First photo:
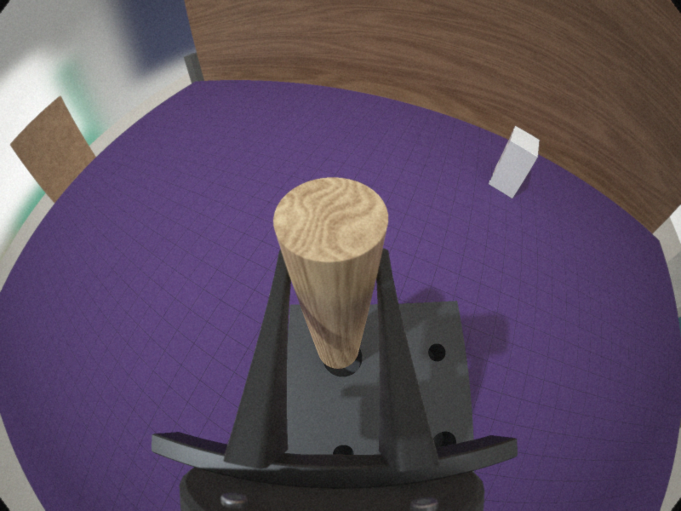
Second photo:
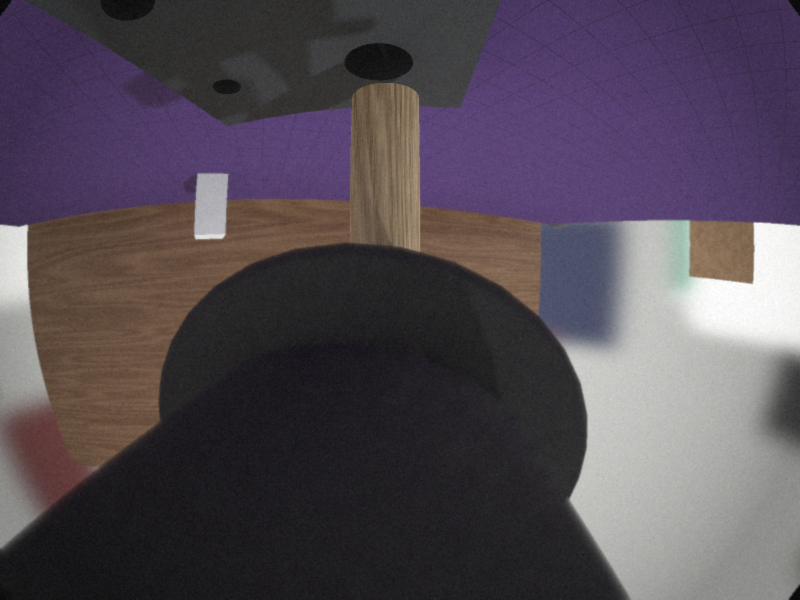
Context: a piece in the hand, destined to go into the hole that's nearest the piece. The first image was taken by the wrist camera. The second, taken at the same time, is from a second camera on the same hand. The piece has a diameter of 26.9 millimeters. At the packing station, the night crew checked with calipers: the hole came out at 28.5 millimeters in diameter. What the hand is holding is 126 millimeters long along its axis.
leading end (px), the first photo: [338, 348]
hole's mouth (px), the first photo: [342, 357]
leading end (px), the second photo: [385, 98]
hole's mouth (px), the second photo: [378, 63]
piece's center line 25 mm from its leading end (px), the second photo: [385, 153]
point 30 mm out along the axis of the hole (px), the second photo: [376, 122]
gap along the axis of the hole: 16.6 mm
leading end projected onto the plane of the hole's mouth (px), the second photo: [386, 67]
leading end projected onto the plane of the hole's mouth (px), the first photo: [338, 353]

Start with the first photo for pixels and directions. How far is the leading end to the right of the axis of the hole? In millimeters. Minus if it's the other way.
-3.0

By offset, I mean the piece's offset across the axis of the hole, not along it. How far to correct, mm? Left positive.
-3.0 mm

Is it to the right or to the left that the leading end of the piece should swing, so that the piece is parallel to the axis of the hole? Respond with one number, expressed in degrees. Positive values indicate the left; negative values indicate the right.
0

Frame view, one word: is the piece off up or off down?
up

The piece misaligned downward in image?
No

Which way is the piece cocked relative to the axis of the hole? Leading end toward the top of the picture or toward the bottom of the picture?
down

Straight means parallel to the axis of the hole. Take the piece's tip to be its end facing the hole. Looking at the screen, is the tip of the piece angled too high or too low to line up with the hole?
Too low

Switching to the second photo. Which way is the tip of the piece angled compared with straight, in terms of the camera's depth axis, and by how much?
Toward the camera, 3°

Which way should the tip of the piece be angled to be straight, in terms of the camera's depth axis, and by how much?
Away from the camera, 3°
